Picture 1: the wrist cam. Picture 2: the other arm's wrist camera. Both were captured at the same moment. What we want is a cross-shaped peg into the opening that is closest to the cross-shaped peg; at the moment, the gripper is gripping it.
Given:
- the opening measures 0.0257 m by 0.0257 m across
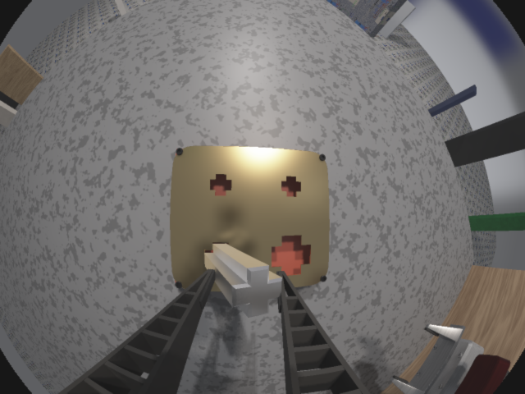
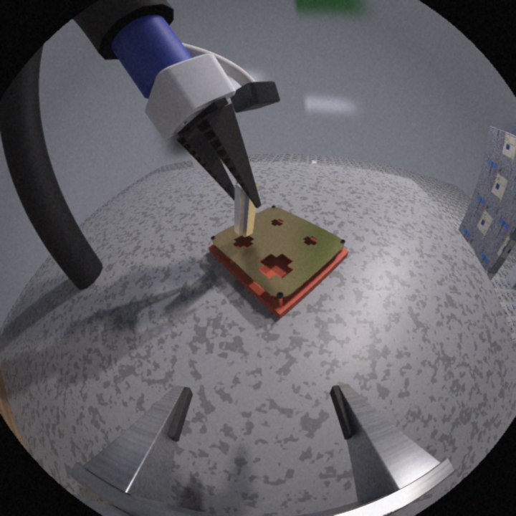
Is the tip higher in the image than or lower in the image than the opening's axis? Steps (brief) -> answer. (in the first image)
Tip at [219, 258], opening at [220, 258]
Gap along the axis ≈ 16.4 mm
Pushed straight in, it lands at [220, 254]
Its miss has a component of 4.1 px toward the top of the picture
Scale that way ≈ 1.18 px/mm
Offset = 4.1 / 1.18 = 3.5 mm
=> Higher
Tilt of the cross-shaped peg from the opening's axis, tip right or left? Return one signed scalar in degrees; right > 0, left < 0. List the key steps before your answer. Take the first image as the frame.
Tip at [219, 258]
50 mm back along its center line: [243, 279]
If it were straight, that would be at [213, 281]
The difference has a component of 29.7 px right
At about 2.06 px/mm, that's 29.7 / 2.06 = 14.4 mm
Its back end leans asin(14.4 / 50) = 17° that way, so its tip points left
=> -17
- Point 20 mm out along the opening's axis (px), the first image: [219, 264]
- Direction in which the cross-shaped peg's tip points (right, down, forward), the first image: [-0.44, 0.09, 0.89]
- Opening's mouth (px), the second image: [243, 241]
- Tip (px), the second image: [243, 229]
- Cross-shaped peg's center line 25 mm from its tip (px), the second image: [244, 215]
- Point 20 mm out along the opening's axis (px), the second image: [241, 228]
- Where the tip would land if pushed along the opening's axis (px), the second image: [245, 240]
